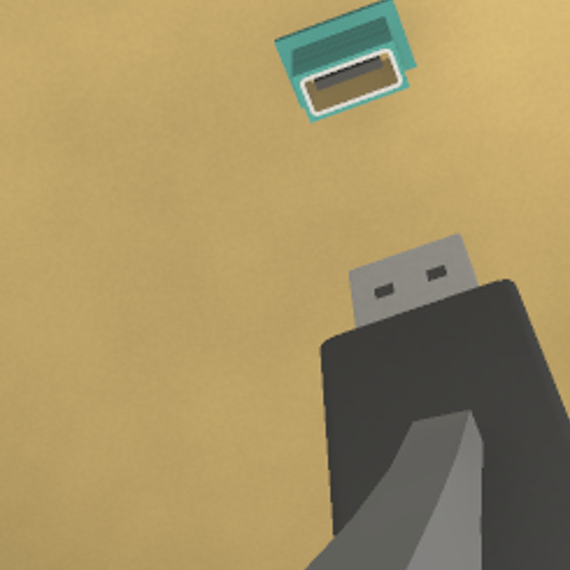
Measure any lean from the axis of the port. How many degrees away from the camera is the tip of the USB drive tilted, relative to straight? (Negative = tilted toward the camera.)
-4°

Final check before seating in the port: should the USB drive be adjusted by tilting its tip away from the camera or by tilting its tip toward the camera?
It should be adjusted by tilting its tip 4° away from the camera.

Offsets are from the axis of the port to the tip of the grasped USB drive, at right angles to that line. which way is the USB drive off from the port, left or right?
right

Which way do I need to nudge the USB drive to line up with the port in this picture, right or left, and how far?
Left, 2.3 mm

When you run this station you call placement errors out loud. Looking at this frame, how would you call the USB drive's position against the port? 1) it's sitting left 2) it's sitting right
2

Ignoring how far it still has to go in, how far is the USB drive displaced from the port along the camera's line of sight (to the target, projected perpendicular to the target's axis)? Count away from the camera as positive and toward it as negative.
+7.2 mm
